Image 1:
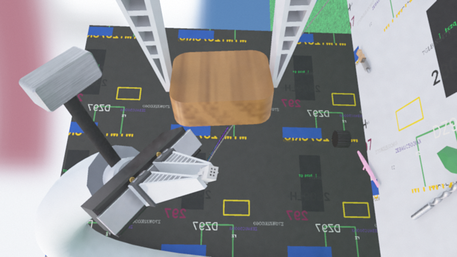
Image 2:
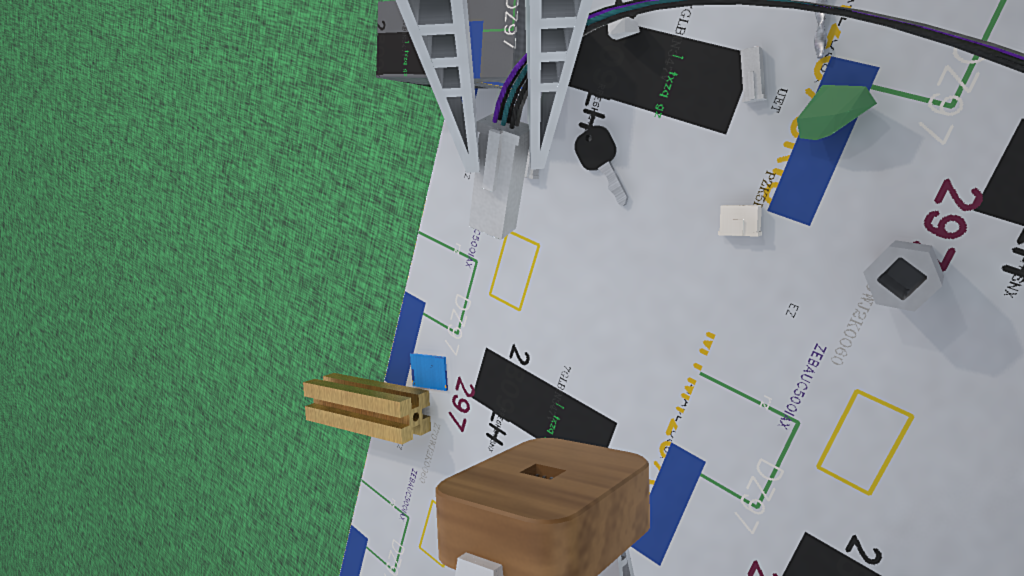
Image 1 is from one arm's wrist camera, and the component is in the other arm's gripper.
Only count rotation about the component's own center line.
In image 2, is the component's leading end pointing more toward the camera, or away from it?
Away
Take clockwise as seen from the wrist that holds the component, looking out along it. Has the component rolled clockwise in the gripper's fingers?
Yes
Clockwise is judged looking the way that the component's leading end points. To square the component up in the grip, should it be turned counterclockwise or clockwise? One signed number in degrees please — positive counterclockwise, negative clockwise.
32
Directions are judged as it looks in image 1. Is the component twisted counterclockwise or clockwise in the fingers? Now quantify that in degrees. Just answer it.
Counterclockwise, 32°
